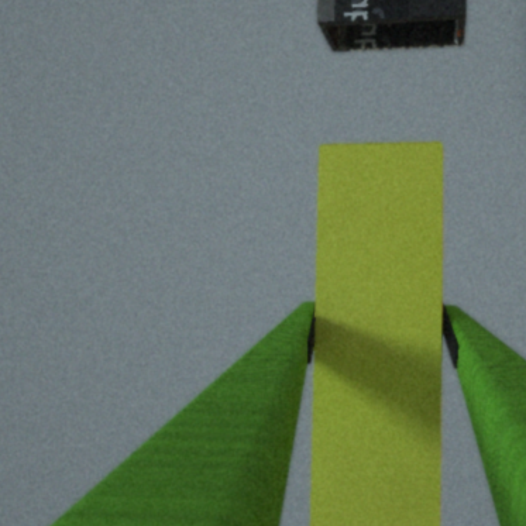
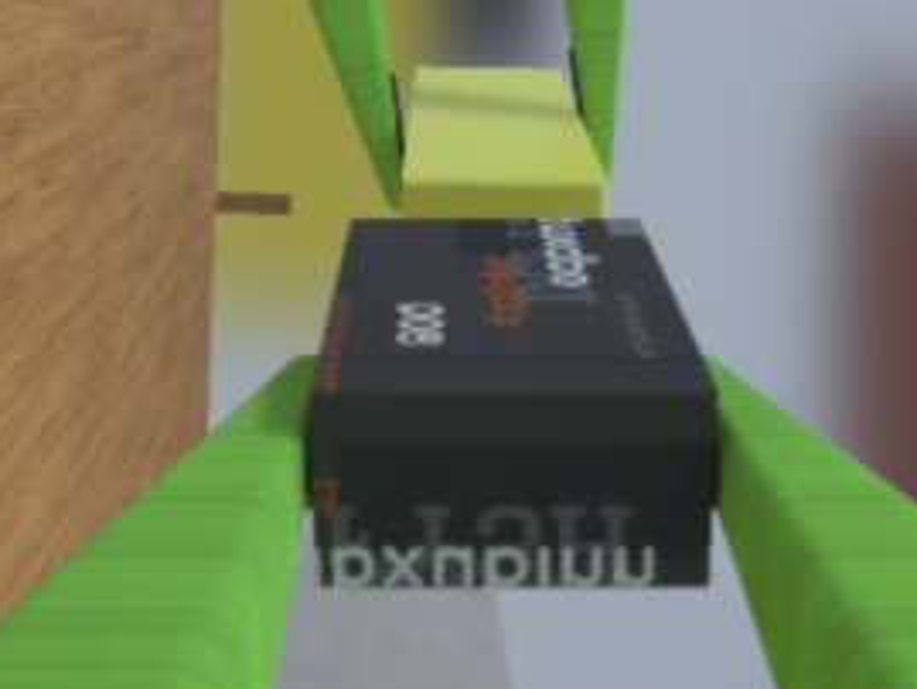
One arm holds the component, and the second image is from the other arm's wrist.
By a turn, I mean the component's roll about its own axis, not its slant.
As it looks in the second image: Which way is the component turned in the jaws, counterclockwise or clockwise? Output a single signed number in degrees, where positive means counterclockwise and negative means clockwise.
-9
